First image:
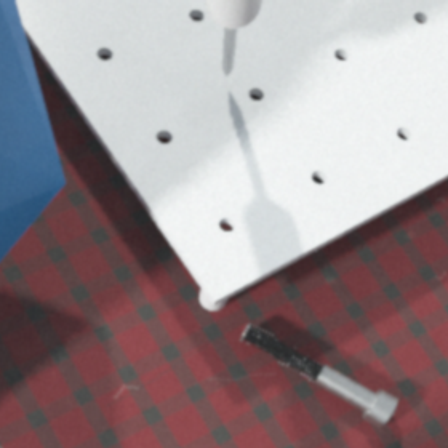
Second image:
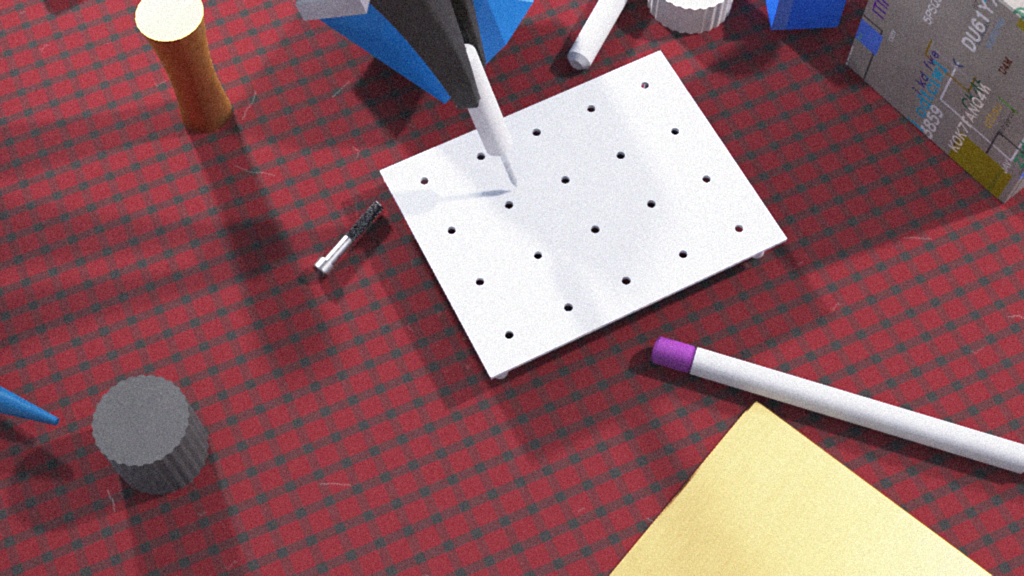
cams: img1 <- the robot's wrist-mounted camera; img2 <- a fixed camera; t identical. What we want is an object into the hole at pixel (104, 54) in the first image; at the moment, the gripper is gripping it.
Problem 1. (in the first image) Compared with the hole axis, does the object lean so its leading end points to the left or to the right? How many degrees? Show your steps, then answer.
Leading end at [226, 76]
10 mm back along its center line: [229, 43]
If it were straight, that would be at [236, 28]
The difference has a component of 5.8 px to the left
At about 6.02 px/mm, that's 5.8 / 6.02 = 1.0 mm
Its upper end leans asin(1.0 / 10) = 6° that way, so its leading end points to the right
=> 6° right
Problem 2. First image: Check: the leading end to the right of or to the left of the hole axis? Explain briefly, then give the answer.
Leading end at [226, 76], hole at [104, 54]
Gap along the axis ≈ 1.6 mm
Pushed straight in, it lands at [225, 83]
Its miss has a component of 123.0 px to the right
Scale that way ≈ 5.55 px/mm
Offset = 123.0 / 5.55 = 22.2 mm
=> Right
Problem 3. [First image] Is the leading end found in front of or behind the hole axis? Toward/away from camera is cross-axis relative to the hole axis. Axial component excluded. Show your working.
The first image: leading end at [226, 76], hole at [104, 54]
The second image: leading end at [516, 187], hole at [536, 132]
Let g be the gap along the axis, d the offset away from the first image's camera, and s the offset to the right in the first image
s ≈ 22.2 mm
In the first image it looks -2.3 mm out along the axis: 0.71 g + 0.7 d - 0.08 s = -2.3
In the second image it looks -6.1 mm across the axis (right is positive): 0.99 d - 0.16 s = -6.1
Solving: g = 1.8 mm, d = -2.6 mm
=> In front
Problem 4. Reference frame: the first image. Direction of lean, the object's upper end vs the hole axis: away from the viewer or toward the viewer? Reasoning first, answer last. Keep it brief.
Leading end at [226, 76]
10 mm back along its center line: [229, 43]
If it were straight, that would be at [236, 28]
The difference has a component of 13.0 px toward the viewer
At about 4.8 px/mm, that's 13.0 / 4.8 = 2.7 mm
Its upper end leans asin(2.7 / 10) = 16° that way, so its leading end points away from the viewer
=> Toward
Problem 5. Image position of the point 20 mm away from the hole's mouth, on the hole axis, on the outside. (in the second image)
[536, 97]
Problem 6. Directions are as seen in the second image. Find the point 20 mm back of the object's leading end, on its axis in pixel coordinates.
[499, 146]
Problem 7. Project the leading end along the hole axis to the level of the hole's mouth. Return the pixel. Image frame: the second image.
[516, 189]
